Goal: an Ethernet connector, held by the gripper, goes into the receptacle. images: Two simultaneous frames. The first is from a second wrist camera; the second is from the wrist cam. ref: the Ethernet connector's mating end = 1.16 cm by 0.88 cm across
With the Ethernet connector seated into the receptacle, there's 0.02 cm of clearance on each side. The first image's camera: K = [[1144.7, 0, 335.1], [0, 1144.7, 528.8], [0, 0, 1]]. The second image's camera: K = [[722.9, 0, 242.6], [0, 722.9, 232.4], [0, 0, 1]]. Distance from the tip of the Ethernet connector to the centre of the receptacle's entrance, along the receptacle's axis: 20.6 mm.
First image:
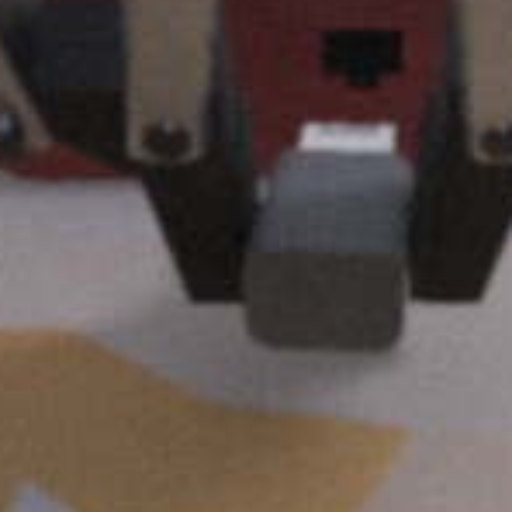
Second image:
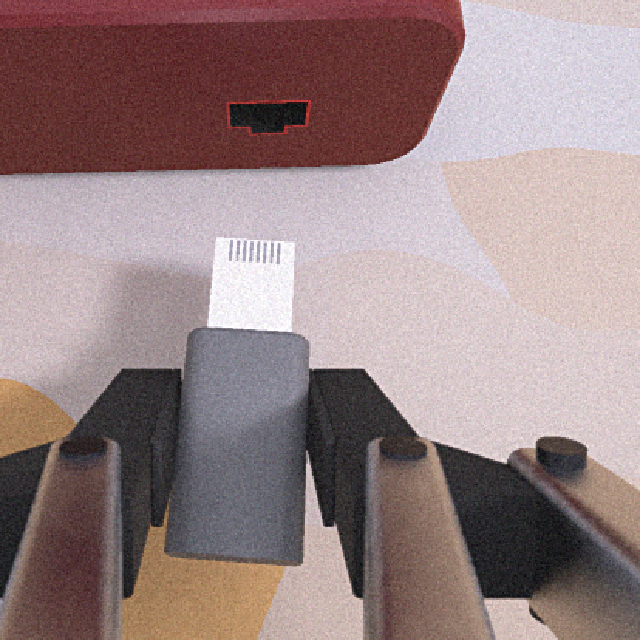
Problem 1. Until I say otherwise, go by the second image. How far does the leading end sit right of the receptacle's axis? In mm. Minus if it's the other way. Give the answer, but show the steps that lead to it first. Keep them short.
Leading end at [255, 248], receptacle at [268, 114]
Gap along the axis ≈ 20.6 mm
Pushed straight in, it lands at [251, 130]
Its miss has a component of 16.7 px left
Scale that way ≈ 6.27 px/mm
Offset = 16.7 / 6.27 = 2.7 mm
So: -2.7
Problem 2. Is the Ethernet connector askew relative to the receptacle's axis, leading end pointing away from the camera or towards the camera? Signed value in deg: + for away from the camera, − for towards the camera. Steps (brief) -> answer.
If it were straight, the Ethernet connector would be seen about 69° from end-on
It's seen about 63° from end-on
Its back end leans 69 - 63 = 6° towards the camera, so its leading end points away from the camera
So: +6
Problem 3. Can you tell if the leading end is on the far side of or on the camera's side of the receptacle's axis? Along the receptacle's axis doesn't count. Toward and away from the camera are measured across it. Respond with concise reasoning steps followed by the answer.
The second image: leading end at [255, 248], receptacle at [268, 114]
The first image: leading end at [349, 149], receptacle at [362, 52]
Let g be the gap along the axis, d the offset away from the second image's camera, and s the offset to the right in the second image
s ≈ -2.7 mm
In the second image it looks 19.9 mm out along the axis: 0.85 g + 0.52 d + 0.01 s = 19.9
In the first image it looks 11.7 mm out along the axis: 0.37 g + 0.93 d + 0.07 s = 11.7
Solving: g = 20.6 mm, d = 4.6 mm
So: far side
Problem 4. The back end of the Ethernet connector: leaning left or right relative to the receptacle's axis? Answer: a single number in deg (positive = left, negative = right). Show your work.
Leading end at [255, 248]
30 mm back along its center line: [241, 450]
If it were straight, that would be at [261, 454]
The difference has a component of 19.4 px left
At about 7.44 px/mm, that's 19.4 / 7.44 = 2.6 mm
Its back end leans asin(2.6 / 30) = 5° that way, so its leading end points right
So: +5
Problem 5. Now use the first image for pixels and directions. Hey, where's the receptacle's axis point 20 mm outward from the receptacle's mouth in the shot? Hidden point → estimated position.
[368, 113]
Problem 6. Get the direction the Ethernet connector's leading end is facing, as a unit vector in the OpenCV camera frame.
[0.07, -0.63, 0.78]
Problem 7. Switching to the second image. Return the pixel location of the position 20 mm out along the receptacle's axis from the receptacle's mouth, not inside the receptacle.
[272, 232]
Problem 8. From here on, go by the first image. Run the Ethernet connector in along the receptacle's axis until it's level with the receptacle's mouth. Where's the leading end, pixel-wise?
[345, 84]
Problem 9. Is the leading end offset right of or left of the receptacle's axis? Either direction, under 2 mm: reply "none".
left
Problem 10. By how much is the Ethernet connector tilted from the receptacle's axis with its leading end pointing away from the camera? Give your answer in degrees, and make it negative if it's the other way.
+6
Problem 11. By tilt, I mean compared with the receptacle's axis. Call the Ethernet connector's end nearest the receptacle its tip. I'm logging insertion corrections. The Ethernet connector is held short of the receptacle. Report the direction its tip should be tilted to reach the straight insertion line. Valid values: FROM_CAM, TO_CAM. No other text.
TO_CAM
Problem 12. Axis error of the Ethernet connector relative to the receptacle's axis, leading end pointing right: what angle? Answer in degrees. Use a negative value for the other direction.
+5
